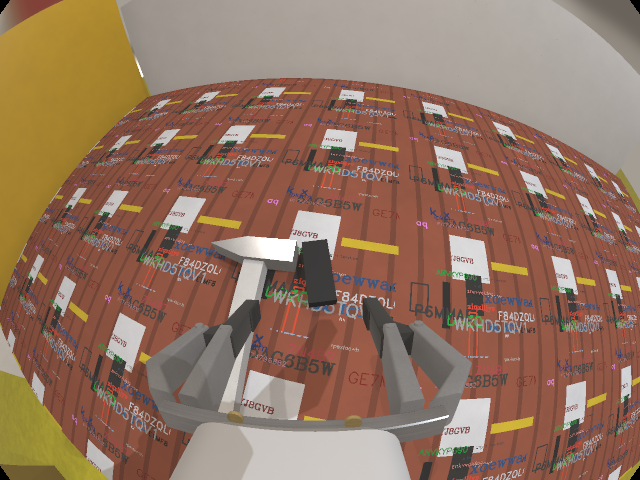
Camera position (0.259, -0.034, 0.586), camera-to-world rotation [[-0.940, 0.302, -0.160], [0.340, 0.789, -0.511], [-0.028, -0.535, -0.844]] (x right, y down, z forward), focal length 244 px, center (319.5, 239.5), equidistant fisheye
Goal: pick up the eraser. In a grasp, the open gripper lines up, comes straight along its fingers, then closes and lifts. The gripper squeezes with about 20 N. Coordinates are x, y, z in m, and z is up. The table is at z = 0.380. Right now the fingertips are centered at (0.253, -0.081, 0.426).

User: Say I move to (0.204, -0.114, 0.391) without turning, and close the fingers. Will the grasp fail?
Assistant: Yes.

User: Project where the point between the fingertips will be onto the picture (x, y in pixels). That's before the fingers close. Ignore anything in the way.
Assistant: (353, 267)

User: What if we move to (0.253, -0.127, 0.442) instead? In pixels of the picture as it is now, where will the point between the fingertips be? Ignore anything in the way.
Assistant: (288, 242)
